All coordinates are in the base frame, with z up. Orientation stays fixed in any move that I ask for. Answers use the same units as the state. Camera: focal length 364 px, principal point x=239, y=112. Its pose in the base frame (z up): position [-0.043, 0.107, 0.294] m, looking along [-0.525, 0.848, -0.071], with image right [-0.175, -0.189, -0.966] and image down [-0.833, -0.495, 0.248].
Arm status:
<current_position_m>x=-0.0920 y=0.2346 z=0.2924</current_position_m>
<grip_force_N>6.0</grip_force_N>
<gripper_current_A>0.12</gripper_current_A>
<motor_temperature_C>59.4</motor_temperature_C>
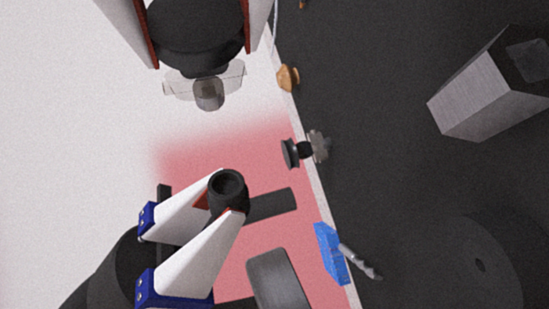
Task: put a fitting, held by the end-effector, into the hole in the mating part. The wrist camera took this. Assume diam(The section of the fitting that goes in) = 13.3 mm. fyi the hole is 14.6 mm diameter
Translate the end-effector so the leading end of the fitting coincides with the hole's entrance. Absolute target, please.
x=-0.1457 y=0.2395 z=0.2952
